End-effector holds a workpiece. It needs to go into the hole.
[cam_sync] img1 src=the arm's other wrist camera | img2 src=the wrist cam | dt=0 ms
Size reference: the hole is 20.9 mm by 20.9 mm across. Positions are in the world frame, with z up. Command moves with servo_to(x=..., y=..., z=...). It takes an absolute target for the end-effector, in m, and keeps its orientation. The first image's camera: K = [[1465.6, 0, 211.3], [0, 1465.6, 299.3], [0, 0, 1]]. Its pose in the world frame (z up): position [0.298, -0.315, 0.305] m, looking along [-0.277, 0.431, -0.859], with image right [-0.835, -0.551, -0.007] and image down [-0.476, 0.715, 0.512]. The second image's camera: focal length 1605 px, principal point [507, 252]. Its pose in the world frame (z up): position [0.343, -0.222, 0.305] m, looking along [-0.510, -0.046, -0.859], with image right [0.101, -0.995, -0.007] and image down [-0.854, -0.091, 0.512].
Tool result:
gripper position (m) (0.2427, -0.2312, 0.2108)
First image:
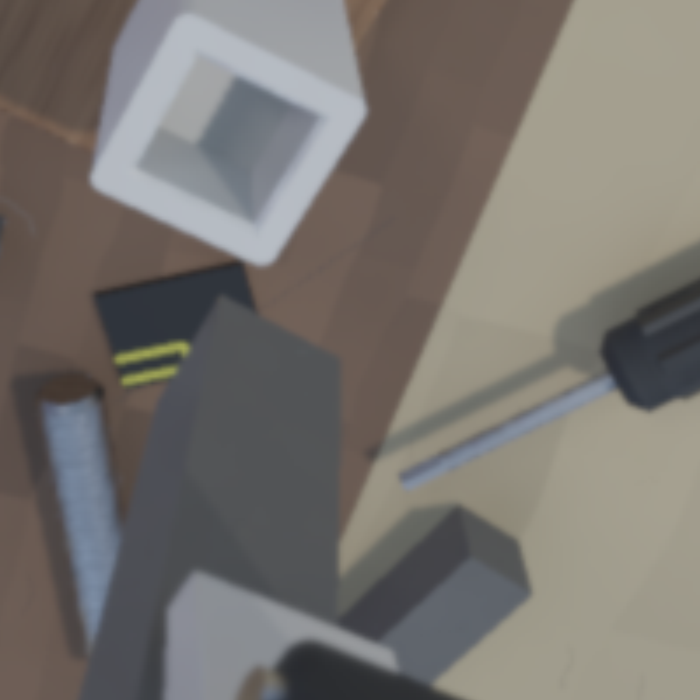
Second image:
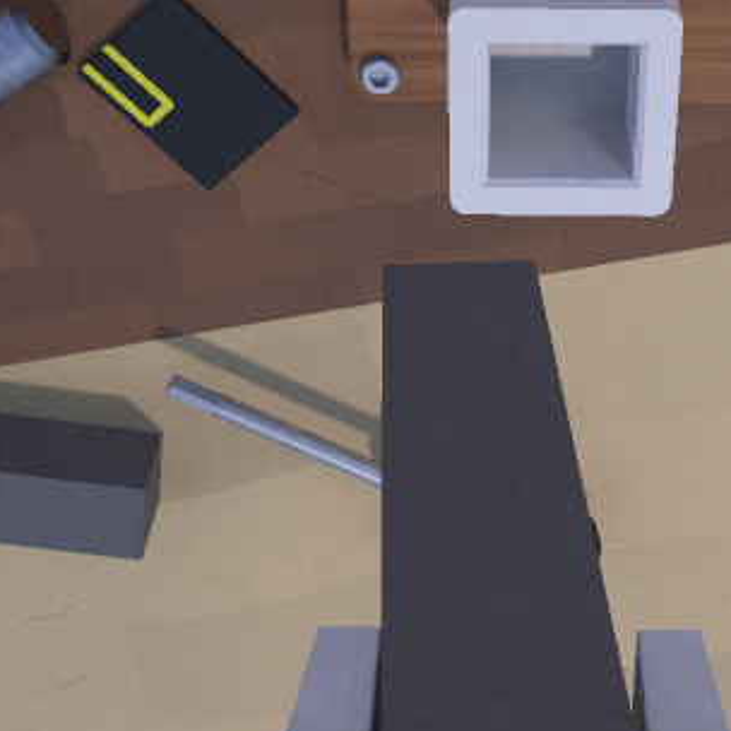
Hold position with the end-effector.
servo_to(x=0.2427, y=-0.2312, z=0.2108)
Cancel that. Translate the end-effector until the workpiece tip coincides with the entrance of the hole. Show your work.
Now at (0.2427, -0.2312, 0.2108)
Move by (0.0116, -0.0122, -0.0388)
x: 0.2427 + 0.0116 = 0.2543
y: -0.2312 - 0.0122 = -0.2434
z: 0.2108 - 0.0388 = 0.1720
So: servo_to(x=0.2543, y=-0.2434, z=0.1720)
